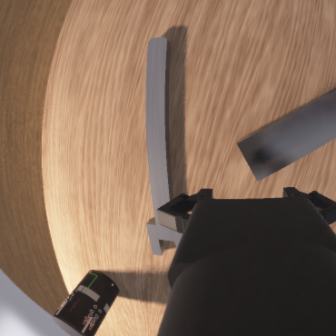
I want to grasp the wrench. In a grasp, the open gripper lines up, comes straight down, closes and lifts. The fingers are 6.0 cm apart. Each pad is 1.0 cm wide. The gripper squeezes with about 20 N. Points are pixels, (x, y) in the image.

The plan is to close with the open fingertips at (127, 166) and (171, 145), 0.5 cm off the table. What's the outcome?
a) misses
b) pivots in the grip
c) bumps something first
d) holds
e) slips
b
